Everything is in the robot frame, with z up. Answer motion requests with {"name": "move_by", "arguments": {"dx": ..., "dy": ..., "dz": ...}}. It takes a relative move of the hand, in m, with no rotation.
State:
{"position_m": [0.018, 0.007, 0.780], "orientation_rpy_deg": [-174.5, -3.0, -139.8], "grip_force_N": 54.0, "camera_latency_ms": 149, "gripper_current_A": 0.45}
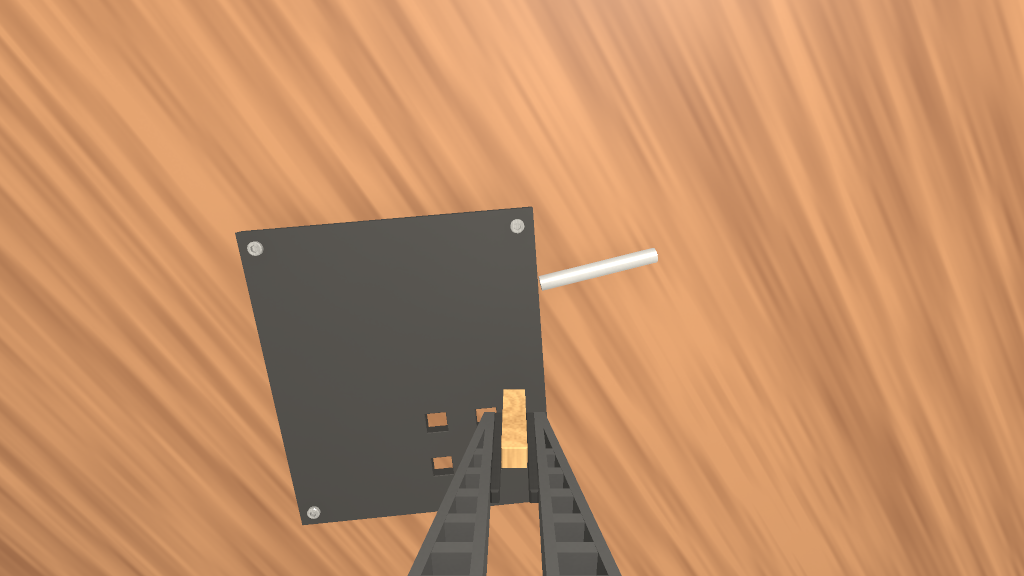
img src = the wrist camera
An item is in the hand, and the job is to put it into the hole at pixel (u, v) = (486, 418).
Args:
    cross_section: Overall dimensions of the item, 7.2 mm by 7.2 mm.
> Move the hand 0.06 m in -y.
{"name": "move_by", "arguments": {"dx": 0.000, "dy": -0.060, "dz": 0.000}}
